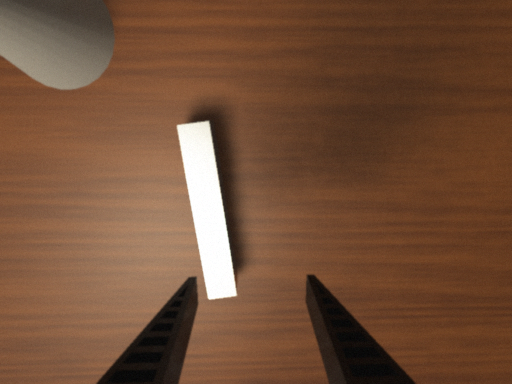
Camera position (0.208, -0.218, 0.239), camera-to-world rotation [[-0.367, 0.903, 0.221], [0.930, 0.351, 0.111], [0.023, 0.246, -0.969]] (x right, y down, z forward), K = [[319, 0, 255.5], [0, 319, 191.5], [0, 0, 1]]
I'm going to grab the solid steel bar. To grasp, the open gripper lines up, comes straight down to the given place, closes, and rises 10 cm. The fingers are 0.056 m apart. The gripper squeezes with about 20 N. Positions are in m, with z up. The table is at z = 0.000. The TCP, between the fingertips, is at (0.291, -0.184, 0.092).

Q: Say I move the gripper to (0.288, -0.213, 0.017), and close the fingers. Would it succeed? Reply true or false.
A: true

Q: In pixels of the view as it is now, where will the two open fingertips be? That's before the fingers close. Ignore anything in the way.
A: (175, 219) and (252, 218)

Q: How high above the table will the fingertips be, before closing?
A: 0.017 m

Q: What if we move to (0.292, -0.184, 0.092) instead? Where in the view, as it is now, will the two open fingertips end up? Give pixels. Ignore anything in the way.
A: (196, 293) and (304, 291)

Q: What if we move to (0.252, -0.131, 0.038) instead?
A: (304, 223) and (387, 221)

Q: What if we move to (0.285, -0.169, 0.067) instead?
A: (230, 266) and (324, 265)
